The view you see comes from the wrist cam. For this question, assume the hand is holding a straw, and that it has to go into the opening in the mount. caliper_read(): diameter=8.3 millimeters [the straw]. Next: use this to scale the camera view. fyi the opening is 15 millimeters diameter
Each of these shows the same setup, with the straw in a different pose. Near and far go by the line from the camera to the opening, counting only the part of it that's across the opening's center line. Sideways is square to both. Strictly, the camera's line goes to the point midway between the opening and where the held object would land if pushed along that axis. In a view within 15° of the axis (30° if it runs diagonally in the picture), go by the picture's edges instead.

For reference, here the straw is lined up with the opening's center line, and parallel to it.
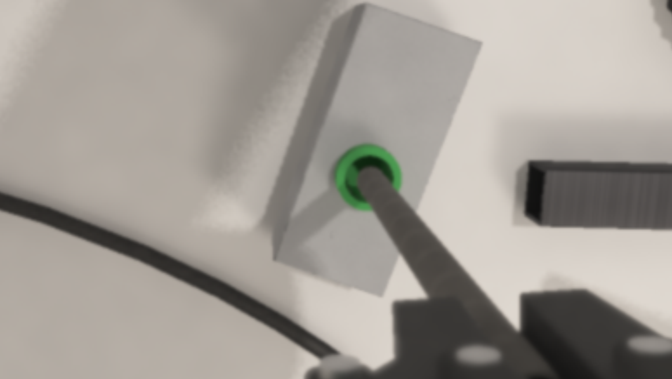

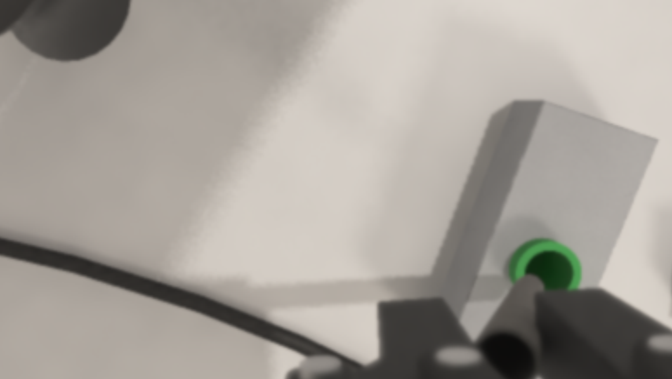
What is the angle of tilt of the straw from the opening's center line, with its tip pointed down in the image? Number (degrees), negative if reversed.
9
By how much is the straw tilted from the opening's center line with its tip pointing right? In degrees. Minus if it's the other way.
18
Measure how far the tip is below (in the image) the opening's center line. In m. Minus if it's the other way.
0.002
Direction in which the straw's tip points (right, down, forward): [0.35, 0.03, 0.94]

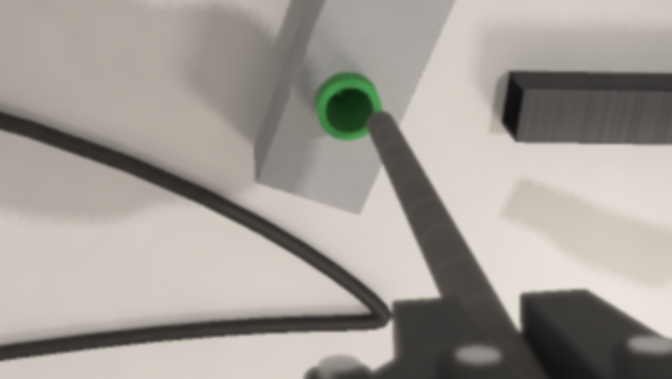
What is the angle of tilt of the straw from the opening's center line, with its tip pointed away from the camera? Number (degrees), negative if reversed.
8
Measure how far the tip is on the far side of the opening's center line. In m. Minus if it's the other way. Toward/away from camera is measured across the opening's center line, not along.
0.003
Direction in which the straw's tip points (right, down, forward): [0.06, -0.32, 0.95]

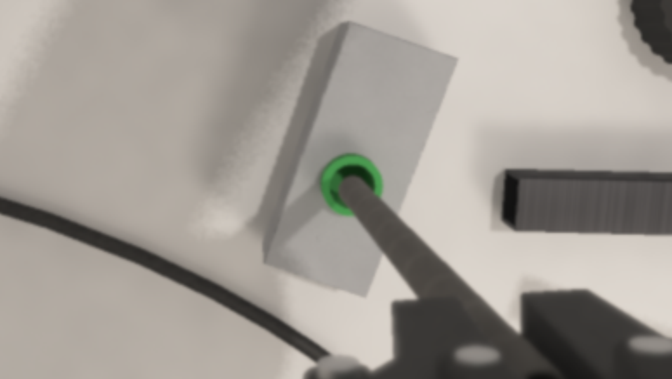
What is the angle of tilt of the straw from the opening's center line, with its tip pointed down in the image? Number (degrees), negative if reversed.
1
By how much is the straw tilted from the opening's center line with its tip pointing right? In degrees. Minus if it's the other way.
-2
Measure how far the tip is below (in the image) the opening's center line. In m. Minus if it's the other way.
-0.002
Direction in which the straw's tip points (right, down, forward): [0.01, -0.18, 0.98]

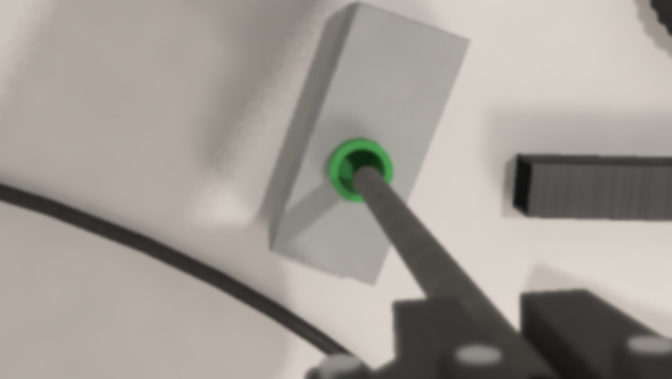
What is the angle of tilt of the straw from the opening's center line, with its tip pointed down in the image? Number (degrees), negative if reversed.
0
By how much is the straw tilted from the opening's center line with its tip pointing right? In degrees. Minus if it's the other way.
0
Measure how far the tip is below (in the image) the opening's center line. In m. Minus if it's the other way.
0.000
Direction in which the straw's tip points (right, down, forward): [0.04, -0.20, 0.98]

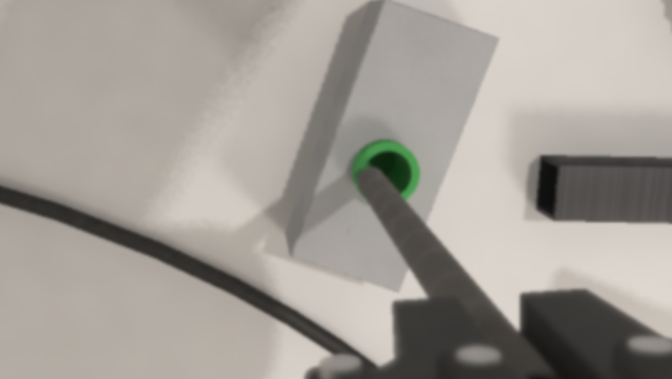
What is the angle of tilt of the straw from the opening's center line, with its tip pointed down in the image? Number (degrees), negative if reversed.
0
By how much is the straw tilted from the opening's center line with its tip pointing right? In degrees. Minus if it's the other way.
1
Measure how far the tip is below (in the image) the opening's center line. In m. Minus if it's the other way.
0.001
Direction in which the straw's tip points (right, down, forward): [0.05, -0.20, 0.98]

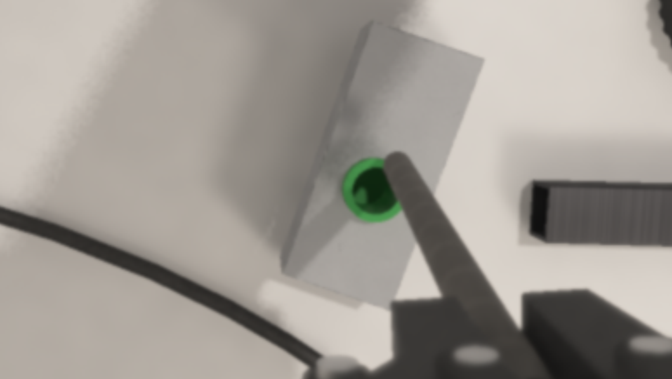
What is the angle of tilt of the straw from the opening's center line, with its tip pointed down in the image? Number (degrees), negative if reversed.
-7
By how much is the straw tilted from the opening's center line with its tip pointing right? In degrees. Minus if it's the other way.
3
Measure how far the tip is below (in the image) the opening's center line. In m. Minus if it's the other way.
-0.009
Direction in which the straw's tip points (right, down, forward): [0.10, -0.23, 0.97]

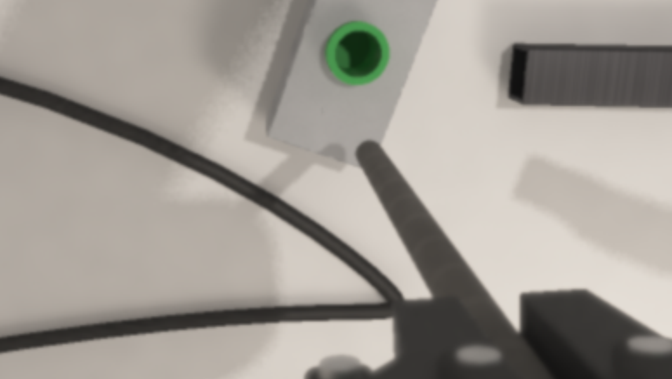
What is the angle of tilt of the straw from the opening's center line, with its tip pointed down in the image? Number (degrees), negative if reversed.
0
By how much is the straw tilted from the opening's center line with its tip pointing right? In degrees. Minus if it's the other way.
0
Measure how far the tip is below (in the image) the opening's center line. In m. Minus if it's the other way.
0.028
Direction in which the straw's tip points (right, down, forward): [0.04, -0.26, 0.97]
